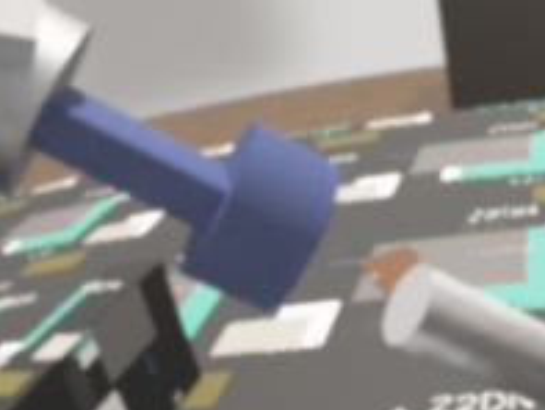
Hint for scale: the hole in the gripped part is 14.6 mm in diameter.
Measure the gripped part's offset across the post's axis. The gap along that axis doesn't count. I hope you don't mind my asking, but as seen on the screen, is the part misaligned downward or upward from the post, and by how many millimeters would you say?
Upward, 2.2 mm

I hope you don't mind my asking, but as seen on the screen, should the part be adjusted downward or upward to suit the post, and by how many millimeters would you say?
Downward, 2.2 mm

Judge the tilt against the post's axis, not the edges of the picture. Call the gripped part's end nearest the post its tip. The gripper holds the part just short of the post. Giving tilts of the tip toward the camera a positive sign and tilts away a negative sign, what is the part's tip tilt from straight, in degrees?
+2°

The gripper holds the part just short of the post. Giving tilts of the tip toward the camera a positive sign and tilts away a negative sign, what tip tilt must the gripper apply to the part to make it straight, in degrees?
-2°

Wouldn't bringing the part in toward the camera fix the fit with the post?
No

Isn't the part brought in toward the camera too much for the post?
Yes
